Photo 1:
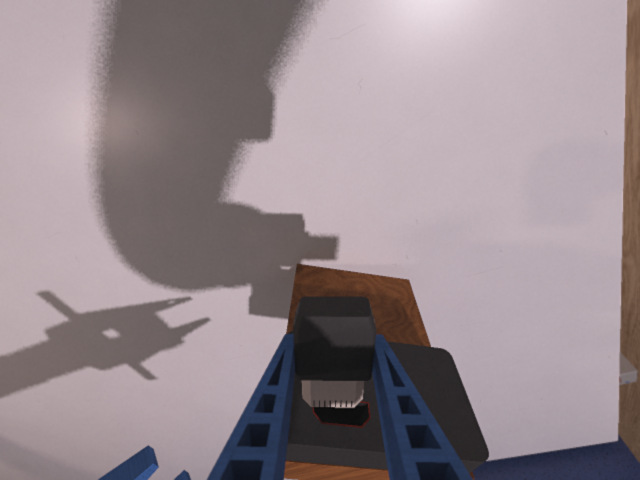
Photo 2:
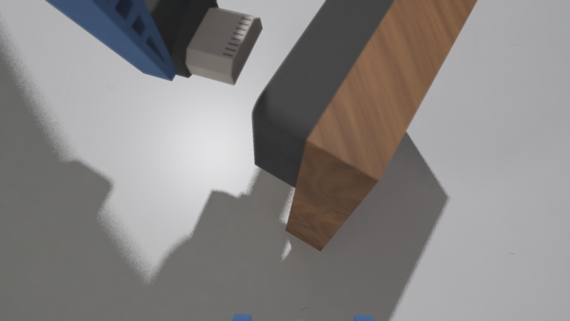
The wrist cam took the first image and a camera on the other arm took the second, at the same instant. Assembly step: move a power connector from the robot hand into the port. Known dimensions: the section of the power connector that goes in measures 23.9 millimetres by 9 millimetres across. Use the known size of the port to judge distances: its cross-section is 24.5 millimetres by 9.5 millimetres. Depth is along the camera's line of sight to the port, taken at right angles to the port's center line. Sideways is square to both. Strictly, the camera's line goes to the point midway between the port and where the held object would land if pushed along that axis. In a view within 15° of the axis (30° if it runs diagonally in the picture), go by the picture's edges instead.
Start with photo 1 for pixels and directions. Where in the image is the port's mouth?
(341, 412)

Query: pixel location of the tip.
(332, 396)

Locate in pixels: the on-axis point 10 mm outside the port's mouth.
(346, 401)

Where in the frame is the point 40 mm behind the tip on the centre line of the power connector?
(334, 316)

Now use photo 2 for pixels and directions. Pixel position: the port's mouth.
(299, 57)

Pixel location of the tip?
(246, 47)

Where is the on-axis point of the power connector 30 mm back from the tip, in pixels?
(166, 27)

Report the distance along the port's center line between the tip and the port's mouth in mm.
15.8 mm

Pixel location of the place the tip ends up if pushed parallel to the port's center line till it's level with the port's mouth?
(289, 70)

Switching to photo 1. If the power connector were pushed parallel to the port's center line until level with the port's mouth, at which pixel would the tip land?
(325, 414)

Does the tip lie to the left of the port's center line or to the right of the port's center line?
left

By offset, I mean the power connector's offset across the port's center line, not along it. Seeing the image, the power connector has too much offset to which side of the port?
The left

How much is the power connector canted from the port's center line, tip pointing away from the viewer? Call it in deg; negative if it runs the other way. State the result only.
-6

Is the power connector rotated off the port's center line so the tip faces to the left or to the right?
right

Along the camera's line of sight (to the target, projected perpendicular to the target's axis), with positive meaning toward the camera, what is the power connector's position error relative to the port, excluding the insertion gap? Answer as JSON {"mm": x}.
{"mm": 4.5}

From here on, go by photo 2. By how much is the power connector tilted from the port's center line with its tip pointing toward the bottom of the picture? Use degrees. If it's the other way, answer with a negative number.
-14

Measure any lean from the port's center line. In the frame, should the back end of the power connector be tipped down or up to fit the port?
up
